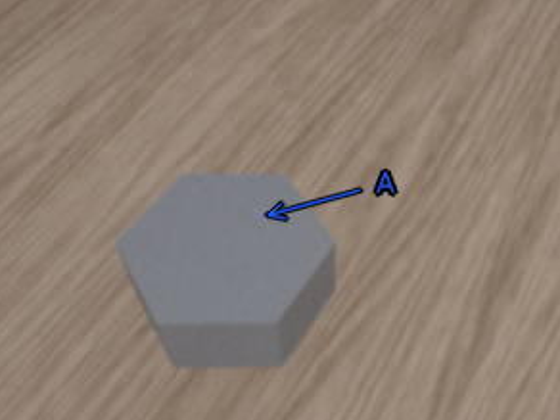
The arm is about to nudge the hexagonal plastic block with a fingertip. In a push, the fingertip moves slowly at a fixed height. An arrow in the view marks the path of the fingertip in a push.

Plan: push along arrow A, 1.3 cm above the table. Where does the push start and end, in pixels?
From (359, 190) to (268, 215)

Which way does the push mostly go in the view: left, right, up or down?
left

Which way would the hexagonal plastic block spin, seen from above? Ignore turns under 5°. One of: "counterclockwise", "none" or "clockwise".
counterclockwise
